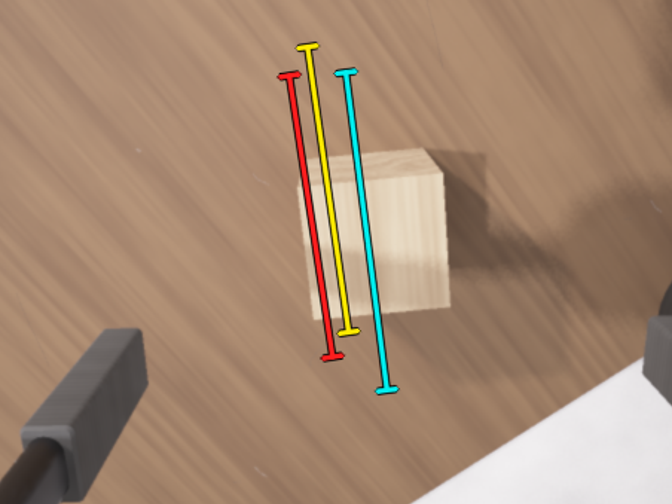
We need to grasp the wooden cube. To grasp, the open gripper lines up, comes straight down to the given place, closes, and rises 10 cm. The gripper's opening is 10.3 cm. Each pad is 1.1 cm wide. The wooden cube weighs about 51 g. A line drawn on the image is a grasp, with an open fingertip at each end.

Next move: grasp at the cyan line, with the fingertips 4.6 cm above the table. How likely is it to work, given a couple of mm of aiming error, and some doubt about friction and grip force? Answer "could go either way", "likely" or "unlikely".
unlikely
